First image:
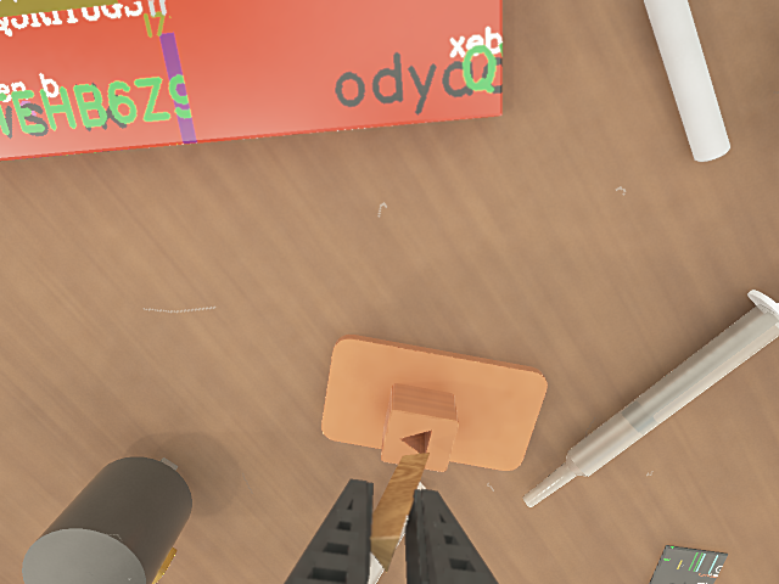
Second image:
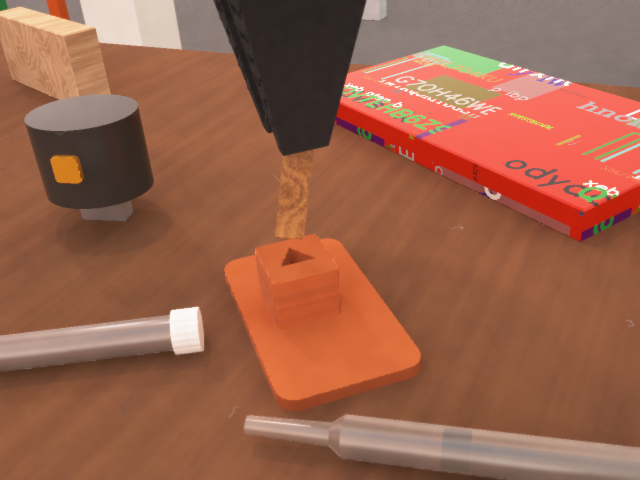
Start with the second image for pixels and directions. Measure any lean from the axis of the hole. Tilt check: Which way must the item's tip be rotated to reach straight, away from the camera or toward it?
The tip must be rotated 17° away from the camera.
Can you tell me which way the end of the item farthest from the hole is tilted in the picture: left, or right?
Right
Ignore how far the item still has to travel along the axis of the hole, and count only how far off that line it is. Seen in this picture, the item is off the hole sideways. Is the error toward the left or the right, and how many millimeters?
Toward the left, 1.5 mm
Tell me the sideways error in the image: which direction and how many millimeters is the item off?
Left, 1.5 mm
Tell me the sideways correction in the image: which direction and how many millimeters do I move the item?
Right, 1.5 mm
